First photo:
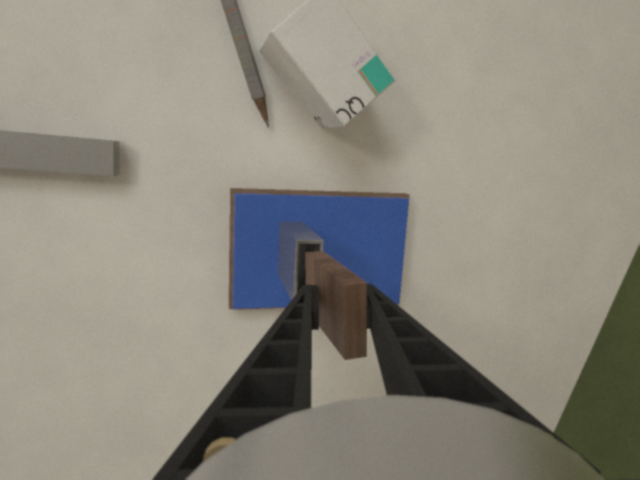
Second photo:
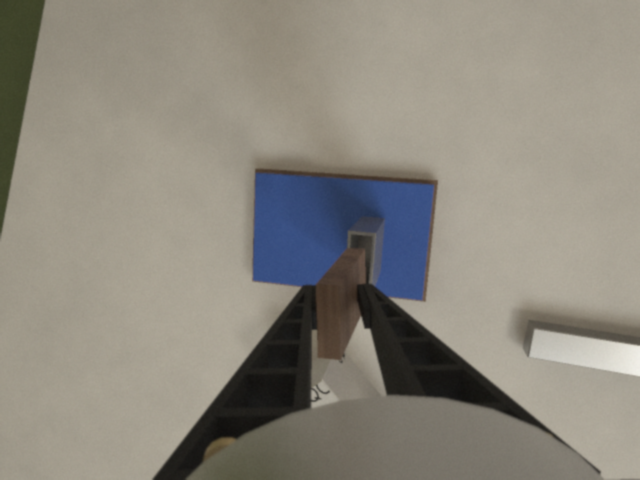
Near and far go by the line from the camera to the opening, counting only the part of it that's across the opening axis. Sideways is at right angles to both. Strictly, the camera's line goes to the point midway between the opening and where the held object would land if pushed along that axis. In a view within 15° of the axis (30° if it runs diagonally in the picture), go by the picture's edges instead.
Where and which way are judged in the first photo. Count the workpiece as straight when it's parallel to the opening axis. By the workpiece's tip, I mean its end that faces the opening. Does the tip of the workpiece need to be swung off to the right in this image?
Yes.

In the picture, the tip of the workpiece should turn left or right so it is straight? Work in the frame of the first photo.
right

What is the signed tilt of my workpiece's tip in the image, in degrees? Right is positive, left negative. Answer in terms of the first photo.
-2°

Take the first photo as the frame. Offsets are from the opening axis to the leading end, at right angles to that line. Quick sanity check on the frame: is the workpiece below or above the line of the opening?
Above

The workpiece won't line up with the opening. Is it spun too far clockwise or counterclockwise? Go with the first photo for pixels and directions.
It's spun 4° too far counterclockwise.

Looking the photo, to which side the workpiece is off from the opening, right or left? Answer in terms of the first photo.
Left

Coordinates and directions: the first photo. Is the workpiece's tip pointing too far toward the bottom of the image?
Yes
